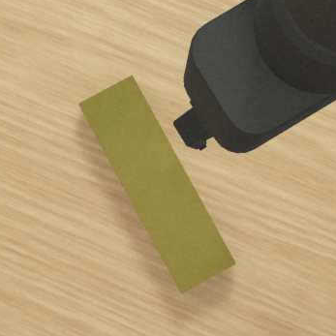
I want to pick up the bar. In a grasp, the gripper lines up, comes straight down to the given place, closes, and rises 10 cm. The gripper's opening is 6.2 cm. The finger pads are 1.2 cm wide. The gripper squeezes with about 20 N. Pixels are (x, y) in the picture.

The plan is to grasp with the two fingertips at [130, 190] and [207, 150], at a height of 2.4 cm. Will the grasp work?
No.
